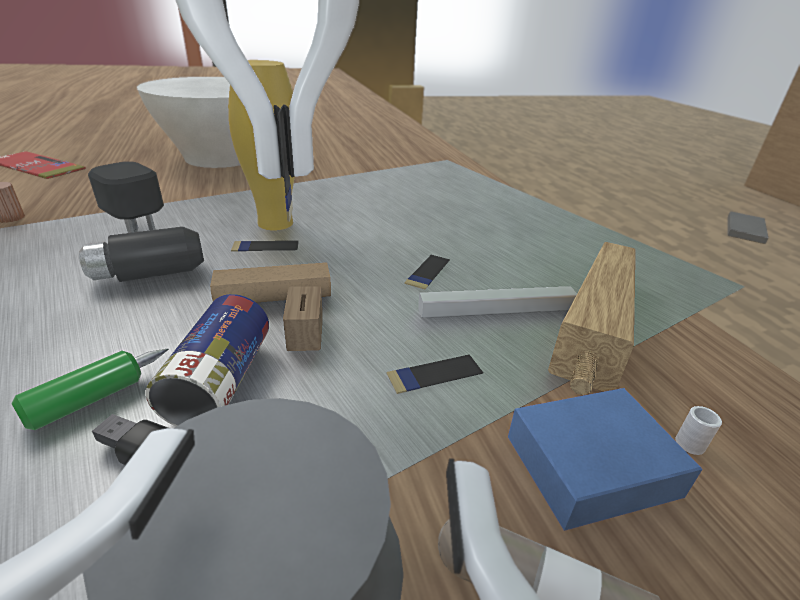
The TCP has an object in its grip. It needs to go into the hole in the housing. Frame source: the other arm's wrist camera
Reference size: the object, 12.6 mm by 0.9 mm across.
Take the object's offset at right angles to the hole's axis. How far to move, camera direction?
1 mm away from the camera.

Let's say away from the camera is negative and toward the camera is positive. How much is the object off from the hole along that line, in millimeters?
+1 mm

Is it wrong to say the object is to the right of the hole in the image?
Yes

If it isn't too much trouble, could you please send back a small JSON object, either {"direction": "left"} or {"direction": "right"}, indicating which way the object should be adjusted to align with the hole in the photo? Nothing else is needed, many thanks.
{"direction": "right"}

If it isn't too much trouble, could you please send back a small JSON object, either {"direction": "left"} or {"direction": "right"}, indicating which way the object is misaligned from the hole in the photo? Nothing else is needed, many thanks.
{"direction": "left"}

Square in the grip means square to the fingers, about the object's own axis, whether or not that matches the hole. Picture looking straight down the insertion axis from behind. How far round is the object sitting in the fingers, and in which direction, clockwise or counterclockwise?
19° clockwise
